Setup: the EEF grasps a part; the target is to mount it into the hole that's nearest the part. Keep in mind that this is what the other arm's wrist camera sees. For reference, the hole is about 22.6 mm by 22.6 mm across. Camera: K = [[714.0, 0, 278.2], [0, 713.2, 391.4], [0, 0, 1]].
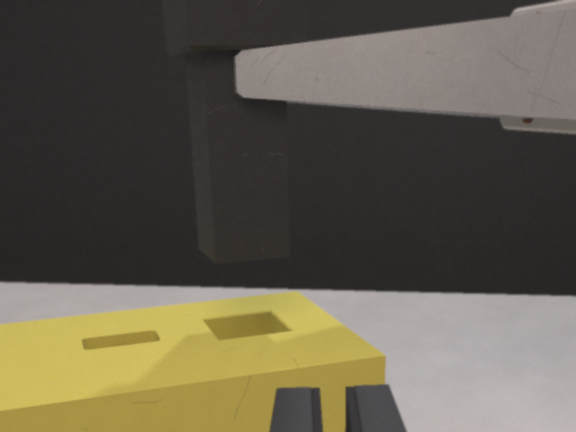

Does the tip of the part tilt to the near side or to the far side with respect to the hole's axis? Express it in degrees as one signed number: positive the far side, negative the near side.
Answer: 0
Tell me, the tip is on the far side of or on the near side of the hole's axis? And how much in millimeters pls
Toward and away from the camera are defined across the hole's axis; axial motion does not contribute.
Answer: near side, 0.2 mm
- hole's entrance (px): (246, 324)
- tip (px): (243, 252)
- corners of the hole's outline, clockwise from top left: (202, 318), (269, 310), (292, 330), (219, 339)
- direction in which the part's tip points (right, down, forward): [0.03, 0.92, 0.39]
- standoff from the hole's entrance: 22.6 mm
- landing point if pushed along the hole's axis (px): (246, 324)
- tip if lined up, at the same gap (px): (242, 252)
